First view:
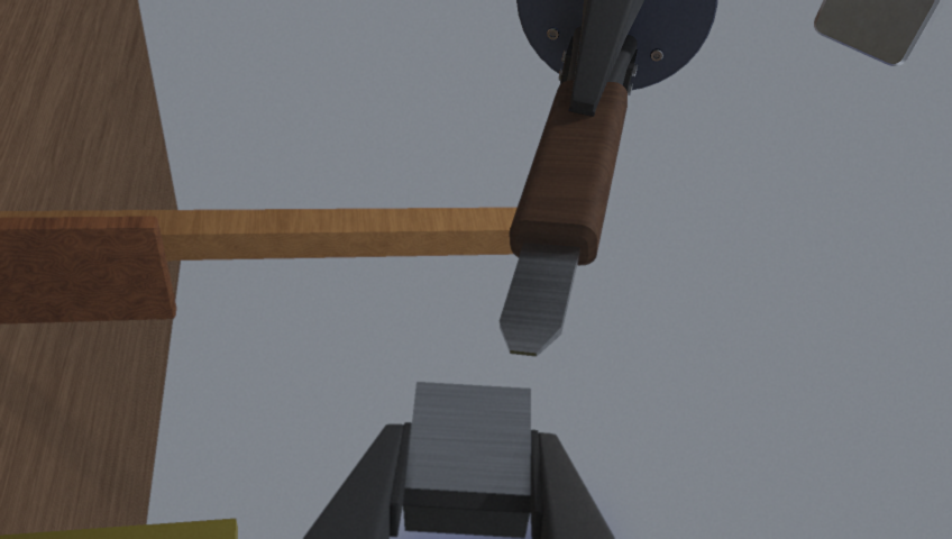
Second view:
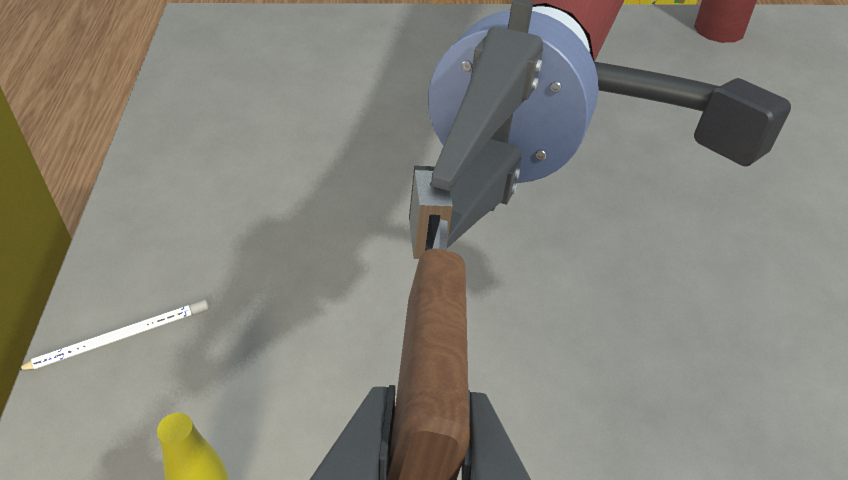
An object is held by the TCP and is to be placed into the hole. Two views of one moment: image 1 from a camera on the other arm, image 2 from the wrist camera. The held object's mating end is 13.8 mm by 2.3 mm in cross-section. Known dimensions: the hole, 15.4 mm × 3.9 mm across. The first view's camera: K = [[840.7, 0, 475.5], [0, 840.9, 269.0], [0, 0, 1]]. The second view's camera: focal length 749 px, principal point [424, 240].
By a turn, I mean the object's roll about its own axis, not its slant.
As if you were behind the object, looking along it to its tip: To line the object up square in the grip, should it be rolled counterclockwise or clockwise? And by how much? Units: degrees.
Counterclockwise, 11°
